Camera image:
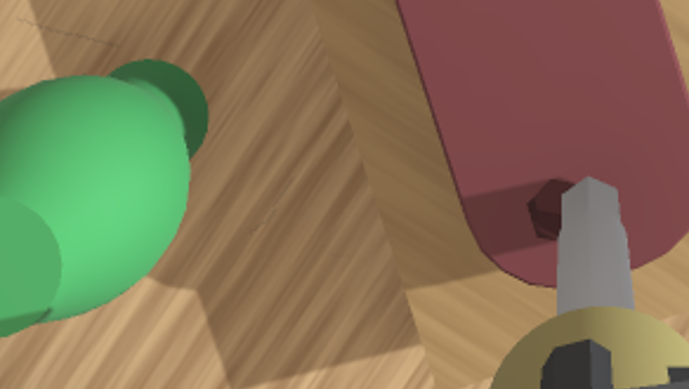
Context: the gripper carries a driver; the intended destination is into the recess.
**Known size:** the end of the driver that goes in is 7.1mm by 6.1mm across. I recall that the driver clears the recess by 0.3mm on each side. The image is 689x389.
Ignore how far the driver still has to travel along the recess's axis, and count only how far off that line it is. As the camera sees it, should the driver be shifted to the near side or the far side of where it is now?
the far side
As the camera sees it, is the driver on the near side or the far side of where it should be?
the near side
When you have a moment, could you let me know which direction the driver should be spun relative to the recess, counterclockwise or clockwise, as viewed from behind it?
Counterclockwise
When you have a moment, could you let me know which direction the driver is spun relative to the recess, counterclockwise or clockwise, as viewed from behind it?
Clockwise
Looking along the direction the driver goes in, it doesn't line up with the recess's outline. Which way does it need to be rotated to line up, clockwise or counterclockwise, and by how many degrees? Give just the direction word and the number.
counterclockwise 12
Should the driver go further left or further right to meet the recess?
left
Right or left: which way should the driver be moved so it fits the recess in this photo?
left
